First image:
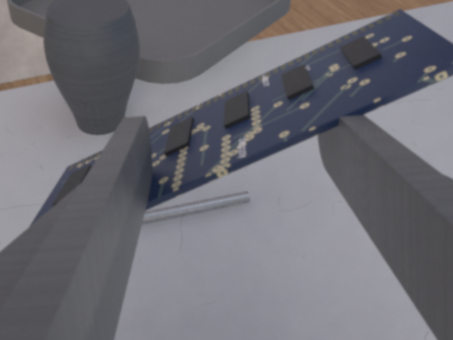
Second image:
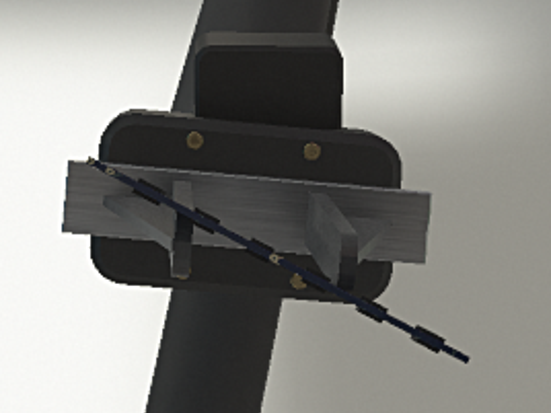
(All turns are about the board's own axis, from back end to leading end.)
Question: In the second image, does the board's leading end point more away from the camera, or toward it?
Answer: toward
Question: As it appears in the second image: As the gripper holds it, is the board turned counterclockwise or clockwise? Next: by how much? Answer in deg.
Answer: 23° clockwise
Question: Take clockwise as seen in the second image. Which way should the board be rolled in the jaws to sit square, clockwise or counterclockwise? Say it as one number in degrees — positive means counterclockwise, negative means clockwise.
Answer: 23
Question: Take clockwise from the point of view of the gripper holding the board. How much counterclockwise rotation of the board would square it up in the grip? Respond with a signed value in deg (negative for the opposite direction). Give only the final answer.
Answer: -23
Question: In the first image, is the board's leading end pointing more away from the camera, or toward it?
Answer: away
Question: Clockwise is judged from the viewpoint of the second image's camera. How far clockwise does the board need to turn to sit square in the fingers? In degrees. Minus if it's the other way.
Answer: -23
